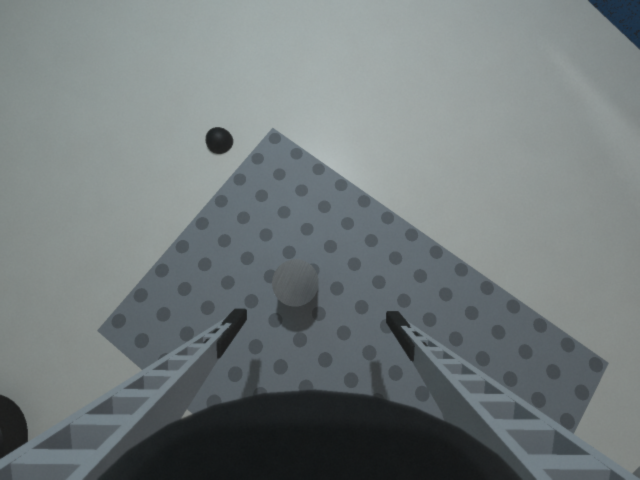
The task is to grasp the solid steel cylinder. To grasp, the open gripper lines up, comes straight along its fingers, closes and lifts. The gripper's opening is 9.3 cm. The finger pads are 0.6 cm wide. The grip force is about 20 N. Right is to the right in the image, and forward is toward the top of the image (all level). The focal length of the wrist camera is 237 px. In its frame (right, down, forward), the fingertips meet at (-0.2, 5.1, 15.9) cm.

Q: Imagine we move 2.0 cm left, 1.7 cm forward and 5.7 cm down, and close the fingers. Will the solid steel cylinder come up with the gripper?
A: Yes
